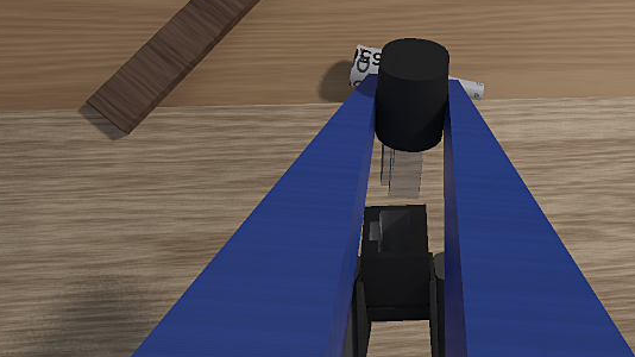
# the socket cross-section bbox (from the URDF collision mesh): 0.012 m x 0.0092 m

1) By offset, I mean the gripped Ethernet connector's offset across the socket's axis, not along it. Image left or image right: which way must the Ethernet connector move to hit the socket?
Image left

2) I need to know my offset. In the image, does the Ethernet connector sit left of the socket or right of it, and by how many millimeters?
Right of it, 3 mm

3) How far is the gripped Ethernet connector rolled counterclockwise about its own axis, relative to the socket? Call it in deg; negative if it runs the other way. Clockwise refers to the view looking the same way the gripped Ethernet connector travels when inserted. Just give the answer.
-5.5

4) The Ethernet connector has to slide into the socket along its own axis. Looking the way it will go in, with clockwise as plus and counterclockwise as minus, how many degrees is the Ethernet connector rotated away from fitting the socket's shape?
+5.5°

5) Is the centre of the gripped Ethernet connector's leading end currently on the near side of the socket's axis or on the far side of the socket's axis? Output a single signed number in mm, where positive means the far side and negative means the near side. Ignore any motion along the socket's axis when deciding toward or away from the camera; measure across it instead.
6

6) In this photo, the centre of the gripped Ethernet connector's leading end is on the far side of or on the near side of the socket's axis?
far side

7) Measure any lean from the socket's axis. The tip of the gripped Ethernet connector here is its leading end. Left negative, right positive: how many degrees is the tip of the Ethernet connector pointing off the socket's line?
-5.2°

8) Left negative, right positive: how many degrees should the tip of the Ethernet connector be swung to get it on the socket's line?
5.2°

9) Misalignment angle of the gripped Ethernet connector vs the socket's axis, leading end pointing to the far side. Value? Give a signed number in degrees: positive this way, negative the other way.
-0.2
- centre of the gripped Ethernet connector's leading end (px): (405, 180)
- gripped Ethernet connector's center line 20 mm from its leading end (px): (411, 108)
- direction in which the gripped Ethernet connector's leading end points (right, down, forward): [-0.07, 0.85, 0.52]

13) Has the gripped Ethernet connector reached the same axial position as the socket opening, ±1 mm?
no
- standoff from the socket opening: 9 mm
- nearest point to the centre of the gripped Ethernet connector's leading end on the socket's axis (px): (393, 201)
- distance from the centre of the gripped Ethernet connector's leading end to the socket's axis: 7 mm
